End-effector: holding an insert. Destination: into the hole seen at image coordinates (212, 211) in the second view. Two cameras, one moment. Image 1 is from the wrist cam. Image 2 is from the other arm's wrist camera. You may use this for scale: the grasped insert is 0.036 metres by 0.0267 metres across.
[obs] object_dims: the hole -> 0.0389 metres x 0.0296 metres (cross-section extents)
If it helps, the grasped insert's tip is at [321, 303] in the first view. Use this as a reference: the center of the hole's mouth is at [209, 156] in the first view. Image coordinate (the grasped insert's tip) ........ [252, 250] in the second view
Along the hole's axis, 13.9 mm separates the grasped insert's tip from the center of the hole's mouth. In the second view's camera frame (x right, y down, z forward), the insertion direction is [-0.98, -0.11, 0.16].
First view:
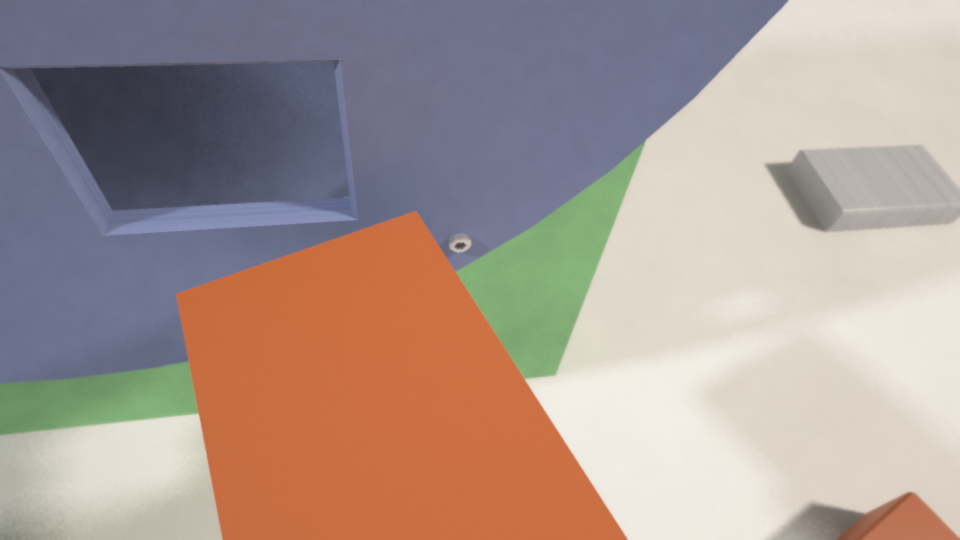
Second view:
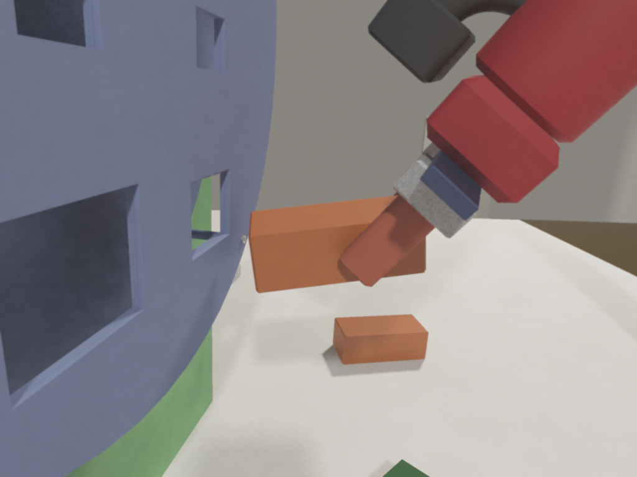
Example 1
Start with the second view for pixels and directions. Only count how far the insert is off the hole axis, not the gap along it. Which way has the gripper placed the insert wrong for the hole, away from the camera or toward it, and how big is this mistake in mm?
Away from the camera, 19 mm.
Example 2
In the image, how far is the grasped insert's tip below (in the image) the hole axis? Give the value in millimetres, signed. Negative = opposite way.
15
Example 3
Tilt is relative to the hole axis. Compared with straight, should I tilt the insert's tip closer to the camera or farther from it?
Farther from the camera.
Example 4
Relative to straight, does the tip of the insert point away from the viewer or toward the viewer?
toward
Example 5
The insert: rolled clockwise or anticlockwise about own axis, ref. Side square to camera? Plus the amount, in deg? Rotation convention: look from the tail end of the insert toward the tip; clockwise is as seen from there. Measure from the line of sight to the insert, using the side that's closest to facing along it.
22° anticlockwise
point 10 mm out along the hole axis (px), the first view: [201, 206]
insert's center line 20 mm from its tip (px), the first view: [360, 397]
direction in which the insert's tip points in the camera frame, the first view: [-0.44, -0.64, 0.63]
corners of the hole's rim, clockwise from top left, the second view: [191, 184], [229, 170], [228, 232], [193, 257]
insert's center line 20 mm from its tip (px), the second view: [295, 245]
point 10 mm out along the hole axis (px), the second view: [234, 213]
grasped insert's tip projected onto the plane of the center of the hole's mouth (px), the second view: [224, 247]
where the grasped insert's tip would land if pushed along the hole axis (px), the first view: [321, 238]
